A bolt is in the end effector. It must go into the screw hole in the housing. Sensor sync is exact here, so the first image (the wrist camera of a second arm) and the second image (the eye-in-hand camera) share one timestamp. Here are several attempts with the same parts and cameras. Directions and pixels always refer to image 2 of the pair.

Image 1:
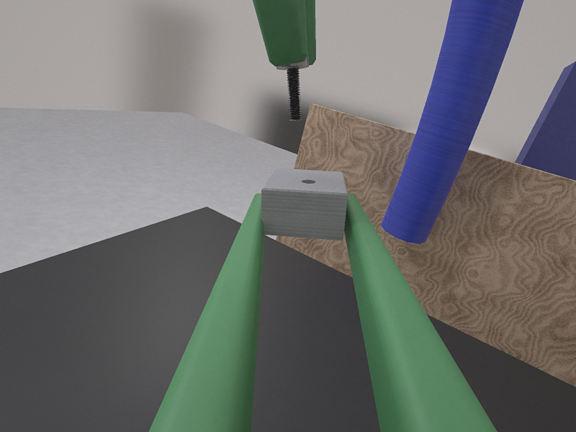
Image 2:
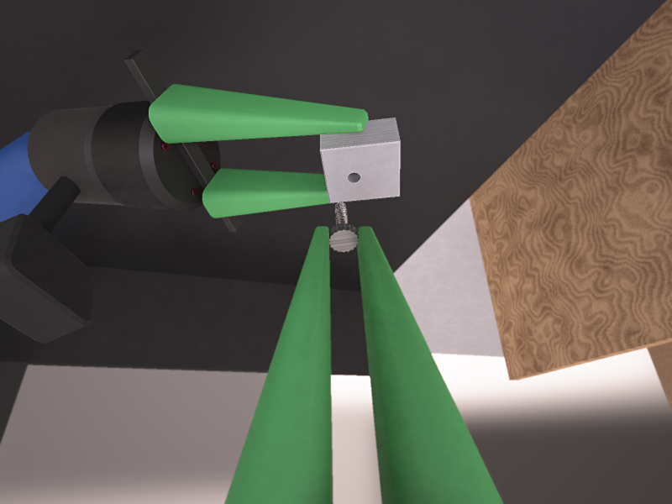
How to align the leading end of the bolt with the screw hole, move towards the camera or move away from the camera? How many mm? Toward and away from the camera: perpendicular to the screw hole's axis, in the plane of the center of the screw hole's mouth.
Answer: away, 5.7 mm
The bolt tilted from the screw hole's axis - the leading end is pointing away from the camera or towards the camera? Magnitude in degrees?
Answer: away, 6 degrees
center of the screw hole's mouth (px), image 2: [353, 177]
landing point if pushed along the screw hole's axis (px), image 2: [339, 169]
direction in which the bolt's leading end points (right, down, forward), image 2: [-0.05, -0.69, 0.72]

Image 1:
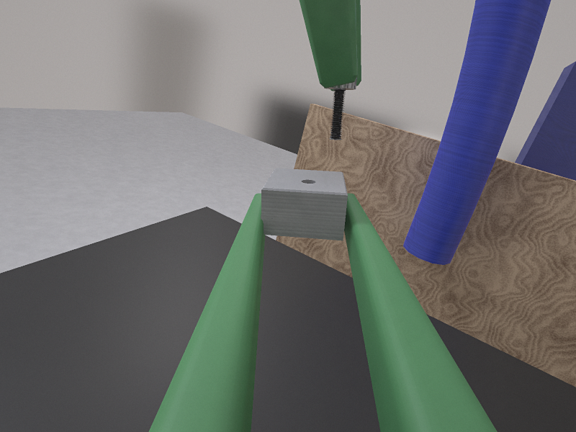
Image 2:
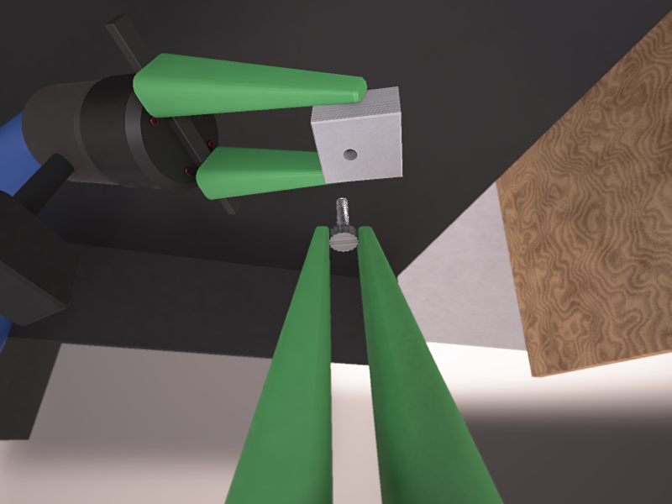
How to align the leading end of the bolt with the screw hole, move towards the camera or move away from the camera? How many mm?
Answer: towards, 10.3 mm
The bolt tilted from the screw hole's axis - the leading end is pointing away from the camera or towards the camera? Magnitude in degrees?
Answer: 0 degrees
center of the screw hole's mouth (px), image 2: [350, 154]
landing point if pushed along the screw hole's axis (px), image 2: [343, 172]
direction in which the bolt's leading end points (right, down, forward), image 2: [-0.02, -0.79, 0.62]

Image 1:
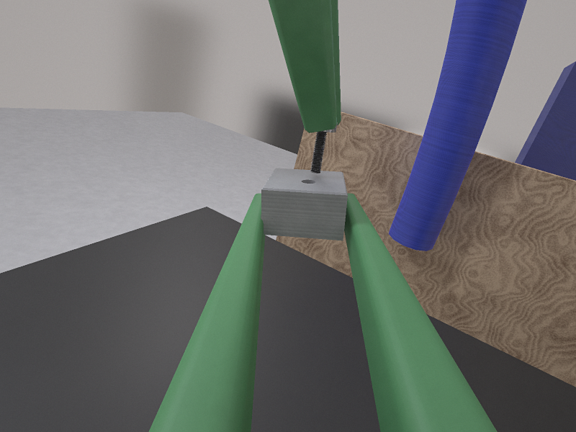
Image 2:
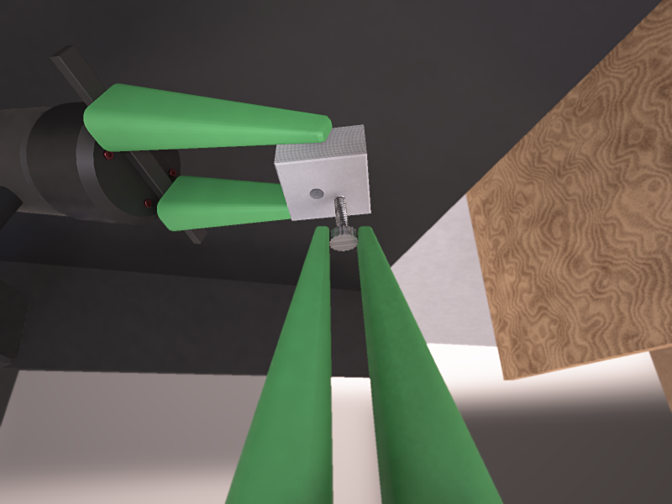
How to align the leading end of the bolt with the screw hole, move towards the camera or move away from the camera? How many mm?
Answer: towards, 1.2 mm
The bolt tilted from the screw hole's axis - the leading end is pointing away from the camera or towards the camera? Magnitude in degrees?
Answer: towards, 5 degrees
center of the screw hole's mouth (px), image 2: [316, 193]
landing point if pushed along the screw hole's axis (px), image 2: [339, 195]
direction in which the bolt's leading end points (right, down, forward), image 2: [-0.07, -0.84, 0.54]
